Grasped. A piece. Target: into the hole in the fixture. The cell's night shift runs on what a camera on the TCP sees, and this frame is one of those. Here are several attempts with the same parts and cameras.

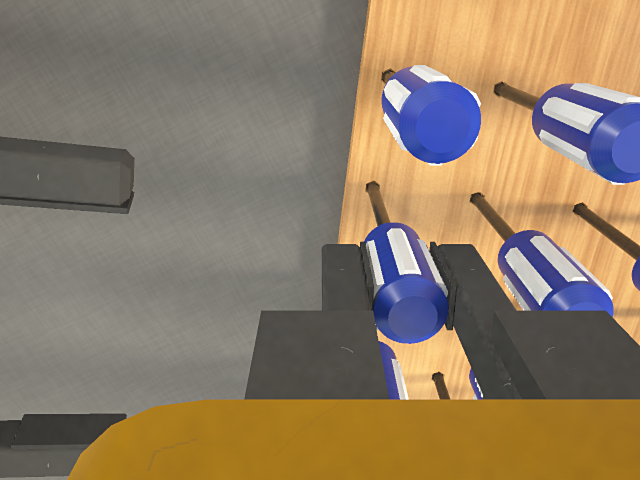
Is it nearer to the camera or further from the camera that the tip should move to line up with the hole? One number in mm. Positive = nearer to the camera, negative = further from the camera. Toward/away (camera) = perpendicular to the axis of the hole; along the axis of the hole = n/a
0.0
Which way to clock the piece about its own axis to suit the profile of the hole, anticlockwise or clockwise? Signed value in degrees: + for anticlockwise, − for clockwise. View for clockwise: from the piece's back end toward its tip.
0
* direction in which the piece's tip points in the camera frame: [0.00, -0.37, 0.93]

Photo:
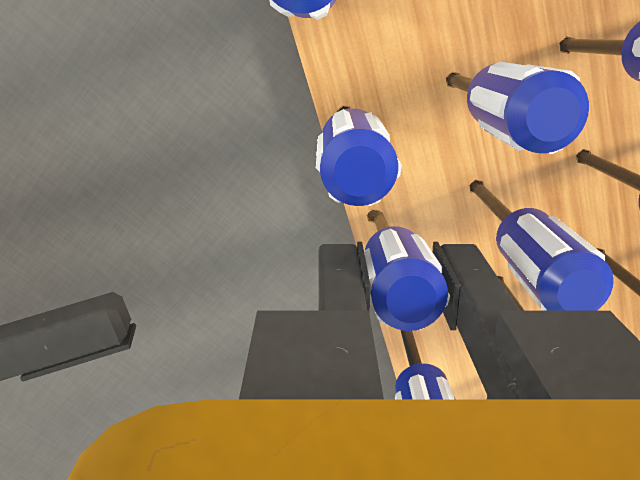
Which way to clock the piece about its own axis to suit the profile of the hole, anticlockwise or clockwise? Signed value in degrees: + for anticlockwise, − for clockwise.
5
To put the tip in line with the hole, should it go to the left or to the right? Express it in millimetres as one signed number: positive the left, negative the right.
1.6
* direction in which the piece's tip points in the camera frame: [0.03, -0.23, 0.97]

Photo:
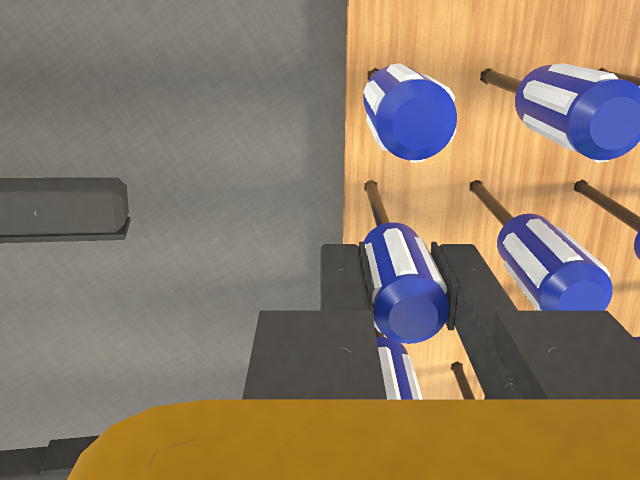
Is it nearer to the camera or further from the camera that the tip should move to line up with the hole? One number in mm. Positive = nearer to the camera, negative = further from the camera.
-0.1
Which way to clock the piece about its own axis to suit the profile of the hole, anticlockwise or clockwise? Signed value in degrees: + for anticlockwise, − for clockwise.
0
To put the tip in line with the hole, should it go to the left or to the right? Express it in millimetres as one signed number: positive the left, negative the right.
-0.1
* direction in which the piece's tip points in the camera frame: [-0.01, -0.37, 0.93]

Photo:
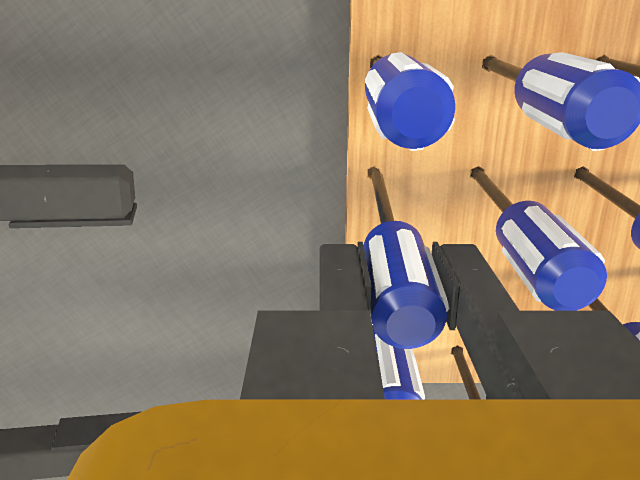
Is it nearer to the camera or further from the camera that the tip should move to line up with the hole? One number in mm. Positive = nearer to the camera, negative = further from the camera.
-1.0
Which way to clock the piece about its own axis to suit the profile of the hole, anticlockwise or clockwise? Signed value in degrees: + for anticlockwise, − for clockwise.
22
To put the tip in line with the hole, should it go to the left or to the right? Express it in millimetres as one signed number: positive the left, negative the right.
1.1
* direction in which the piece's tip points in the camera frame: [0.02, -0.44, 0.90]
